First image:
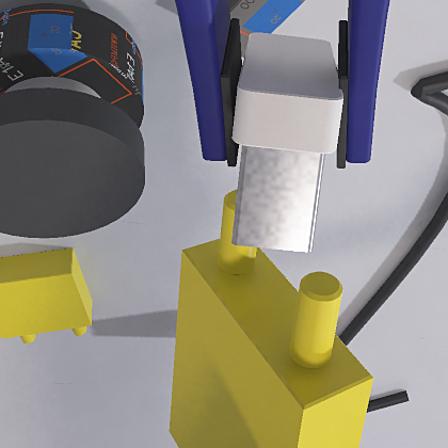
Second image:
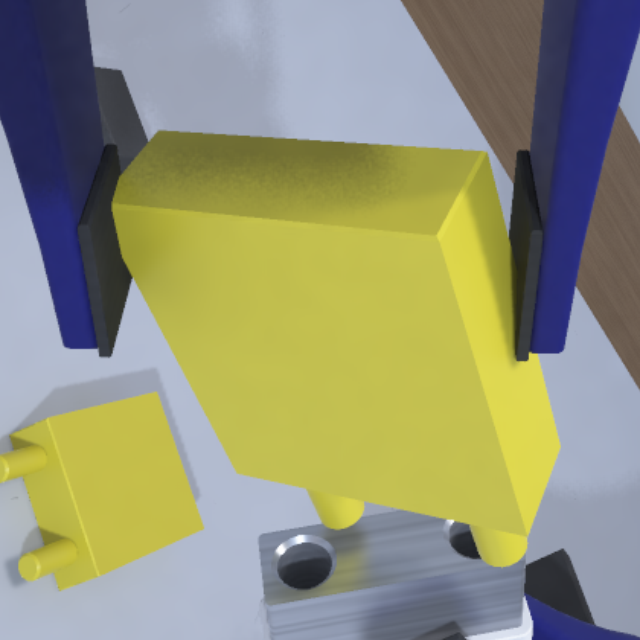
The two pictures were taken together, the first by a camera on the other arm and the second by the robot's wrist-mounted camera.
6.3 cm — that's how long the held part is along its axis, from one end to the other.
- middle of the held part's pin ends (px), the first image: x=280, y=237
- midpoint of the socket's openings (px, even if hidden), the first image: x=274, y=199
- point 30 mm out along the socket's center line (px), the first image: x=255, y=358
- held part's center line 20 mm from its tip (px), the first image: x=267, y=330
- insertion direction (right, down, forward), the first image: [0.13, -0.96, -0.23]
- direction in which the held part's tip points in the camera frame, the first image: [0.13, -0.89, -0.43]
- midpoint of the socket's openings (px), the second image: x=390, y=547
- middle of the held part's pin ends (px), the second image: x=420, y=528
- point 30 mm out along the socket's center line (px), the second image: x=381, y=397
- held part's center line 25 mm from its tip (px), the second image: x=374, y=412
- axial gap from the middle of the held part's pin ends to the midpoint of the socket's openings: 5 mm
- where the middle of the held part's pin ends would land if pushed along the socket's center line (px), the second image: x=421, y=551
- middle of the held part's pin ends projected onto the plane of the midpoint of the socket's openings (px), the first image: x=283, y=210
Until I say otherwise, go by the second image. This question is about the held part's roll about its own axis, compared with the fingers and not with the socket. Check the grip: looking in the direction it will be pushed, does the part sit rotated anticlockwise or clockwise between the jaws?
It sits rotated clockwise between the jaws.
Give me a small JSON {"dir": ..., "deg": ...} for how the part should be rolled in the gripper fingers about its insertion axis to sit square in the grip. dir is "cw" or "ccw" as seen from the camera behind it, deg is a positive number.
{"dir": "ccw", "deg": 24}
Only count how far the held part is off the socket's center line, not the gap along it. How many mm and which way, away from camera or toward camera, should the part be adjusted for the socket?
1 mm away from the camera.
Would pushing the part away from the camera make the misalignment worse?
No
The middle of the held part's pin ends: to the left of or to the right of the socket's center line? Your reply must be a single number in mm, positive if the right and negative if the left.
4
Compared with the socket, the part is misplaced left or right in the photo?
Right
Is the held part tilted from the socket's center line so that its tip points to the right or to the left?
right
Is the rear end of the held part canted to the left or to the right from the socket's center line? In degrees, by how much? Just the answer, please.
12° left
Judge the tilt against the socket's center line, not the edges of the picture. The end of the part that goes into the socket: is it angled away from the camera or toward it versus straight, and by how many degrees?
Away from the camera, 2°
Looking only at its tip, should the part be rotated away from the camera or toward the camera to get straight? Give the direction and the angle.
Toward the camera, 2°
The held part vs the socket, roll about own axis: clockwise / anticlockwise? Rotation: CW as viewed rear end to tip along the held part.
clockwise
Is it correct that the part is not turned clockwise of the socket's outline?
No
